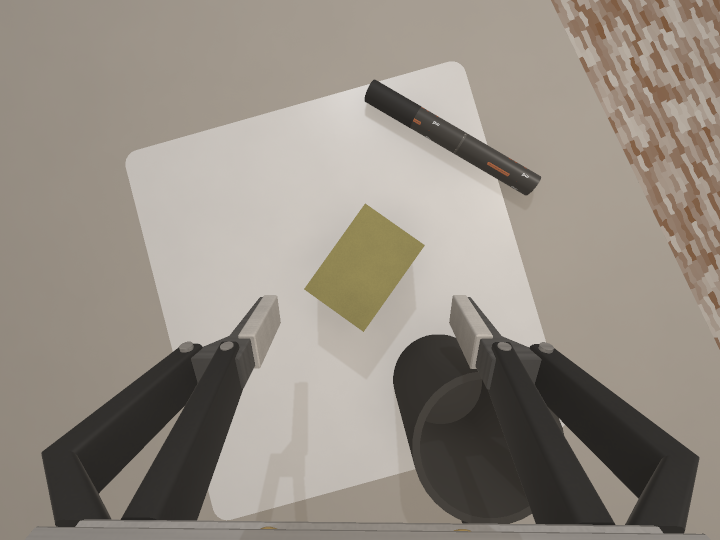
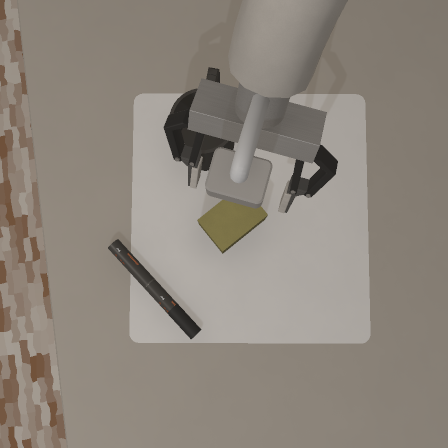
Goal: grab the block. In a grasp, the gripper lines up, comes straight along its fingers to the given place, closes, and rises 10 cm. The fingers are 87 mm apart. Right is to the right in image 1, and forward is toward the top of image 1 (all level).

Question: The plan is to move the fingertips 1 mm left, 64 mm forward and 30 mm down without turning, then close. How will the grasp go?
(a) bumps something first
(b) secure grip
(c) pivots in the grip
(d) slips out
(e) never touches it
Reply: d

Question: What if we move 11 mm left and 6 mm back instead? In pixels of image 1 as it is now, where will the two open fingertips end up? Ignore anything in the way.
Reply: (258, 320) and (429, 320)

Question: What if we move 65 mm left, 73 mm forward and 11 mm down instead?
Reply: (169, 175) and (325, 174)

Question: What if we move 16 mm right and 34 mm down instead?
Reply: (319, 303) and (460, 303)

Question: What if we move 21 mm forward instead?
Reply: (279, 269) and (450, 268)
